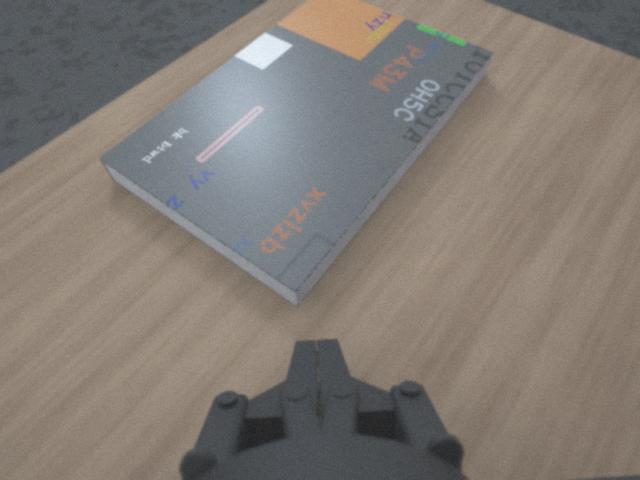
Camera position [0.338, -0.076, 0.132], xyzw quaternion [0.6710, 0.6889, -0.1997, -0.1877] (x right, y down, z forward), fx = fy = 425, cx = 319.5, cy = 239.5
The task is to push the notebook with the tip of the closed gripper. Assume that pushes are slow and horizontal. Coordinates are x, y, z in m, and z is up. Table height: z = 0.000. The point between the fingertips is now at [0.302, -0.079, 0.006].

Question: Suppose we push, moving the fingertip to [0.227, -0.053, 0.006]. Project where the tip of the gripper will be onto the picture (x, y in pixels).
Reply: [393, 168]

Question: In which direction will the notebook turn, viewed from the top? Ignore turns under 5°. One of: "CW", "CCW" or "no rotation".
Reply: no rotation
